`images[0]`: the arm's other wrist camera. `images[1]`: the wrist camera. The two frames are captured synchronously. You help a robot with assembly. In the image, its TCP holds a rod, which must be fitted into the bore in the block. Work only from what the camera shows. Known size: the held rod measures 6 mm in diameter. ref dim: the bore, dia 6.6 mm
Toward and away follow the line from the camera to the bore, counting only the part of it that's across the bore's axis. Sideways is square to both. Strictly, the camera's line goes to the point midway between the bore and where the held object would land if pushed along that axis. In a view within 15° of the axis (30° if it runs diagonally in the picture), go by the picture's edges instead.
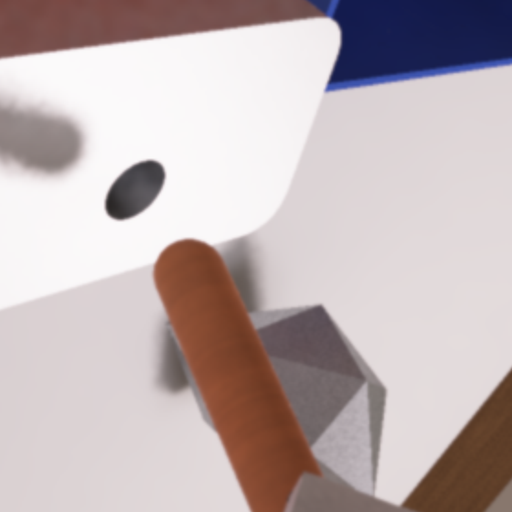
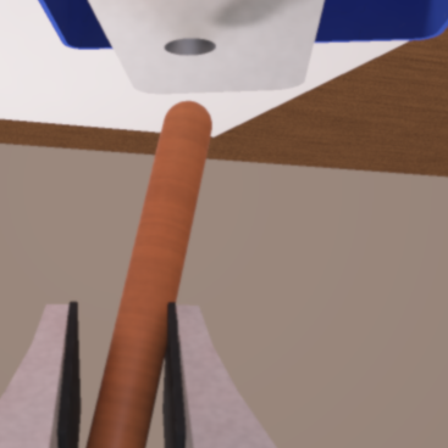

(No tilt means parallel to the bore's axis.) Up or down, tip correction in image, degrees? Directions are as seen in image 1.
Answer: Down 18°
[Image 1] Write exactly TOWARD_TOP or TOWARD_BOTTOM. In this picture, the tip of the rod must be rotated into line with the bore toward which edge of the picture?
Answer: TOWARD_BOTTOM
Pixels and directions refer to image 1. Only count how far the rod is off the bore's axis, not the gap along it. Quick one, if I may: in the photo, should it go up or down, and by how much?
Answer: Up, 1.0 mm
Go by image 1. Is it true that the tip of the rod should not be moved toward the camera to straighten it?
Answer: No
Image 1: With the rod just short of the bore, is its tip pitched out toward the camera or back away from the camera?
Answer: Back away from the camera
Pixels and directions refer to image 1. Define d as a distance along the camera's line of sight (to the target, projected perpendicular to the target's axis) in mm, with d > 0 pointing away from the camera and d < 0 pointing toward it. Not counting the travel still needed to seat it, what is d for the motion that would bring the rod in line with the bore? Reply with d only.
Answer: 1.5
